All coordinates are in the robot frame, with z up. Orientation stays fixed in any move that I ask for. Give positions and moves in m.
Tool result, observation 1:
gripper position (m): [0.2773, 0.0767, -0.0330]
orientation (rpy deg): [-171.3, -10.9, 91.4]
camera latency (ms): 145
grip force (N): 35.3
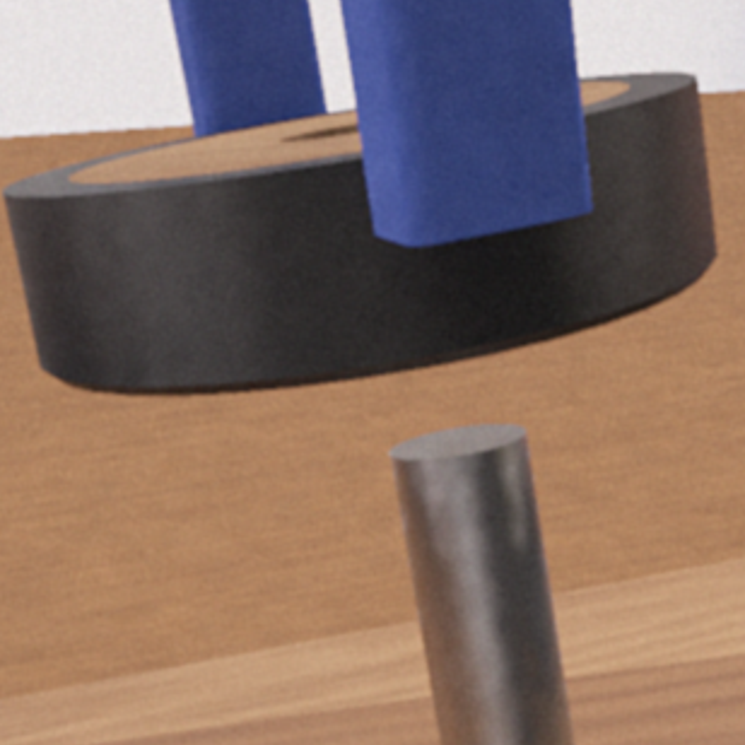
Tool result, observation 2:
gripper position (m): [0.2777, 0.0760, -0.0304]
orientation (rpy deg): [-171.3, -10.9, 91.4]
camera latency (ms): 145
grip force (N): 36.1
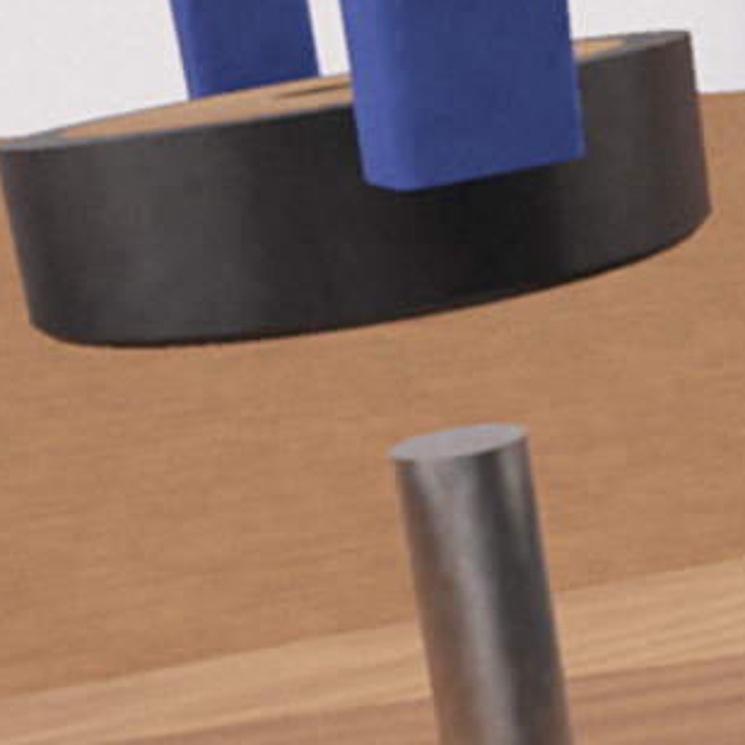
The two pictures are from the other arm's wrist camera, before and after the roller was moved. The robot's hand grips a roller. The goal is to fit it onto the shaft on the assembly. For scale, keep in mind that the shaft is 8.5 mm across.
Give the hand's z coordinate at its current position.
-0.0304 m
